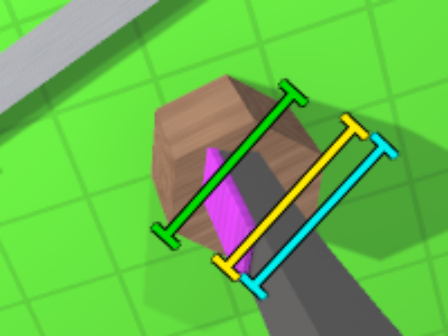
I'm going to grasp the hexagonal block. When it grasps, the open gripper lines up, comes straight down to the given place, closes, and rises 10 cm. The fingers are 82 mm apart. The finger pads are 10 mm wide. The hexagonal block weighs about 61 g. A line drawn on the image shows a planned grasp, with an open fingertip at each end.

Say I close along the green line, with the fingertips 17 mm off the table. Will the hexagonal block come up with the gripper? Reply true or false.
true
